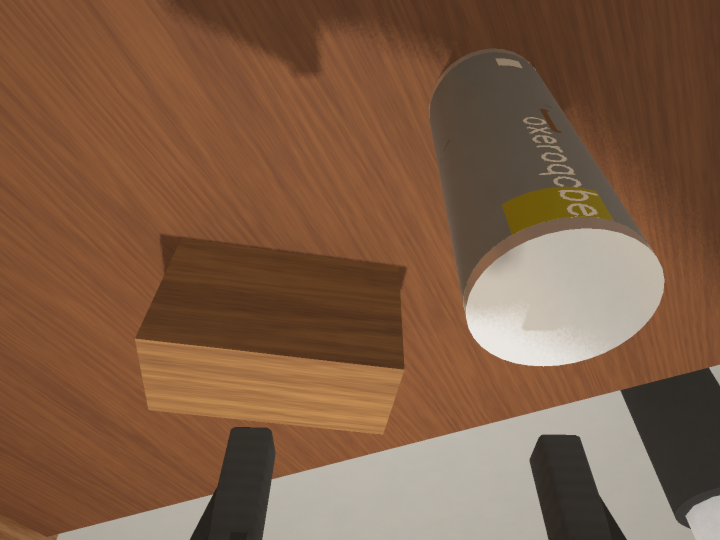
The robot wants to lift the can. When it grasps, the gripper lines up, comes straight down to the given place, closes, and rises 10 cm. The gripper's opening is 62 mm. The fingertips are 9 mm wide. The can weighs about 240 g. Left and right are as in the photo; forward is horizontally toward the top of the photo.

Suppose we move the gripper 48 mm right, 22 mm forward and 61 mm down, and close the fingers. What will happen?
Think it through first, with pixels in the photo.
Open fingertips: (454, 222) and (662, 226)
Their height above the table: 111 mm
Way in: clear.
The fingers overlap it by 23 mm from their tips.
Width at the pads: 50 mm
Once gripped, the pads press on it about 15° from head-on.
Weight: about 240 g
Center of mass: (513, 180), 11 mm horizontally from the middle of where it's gripped
The pads can hold that.
Answer: It's held firmly, and lifts cleanly.
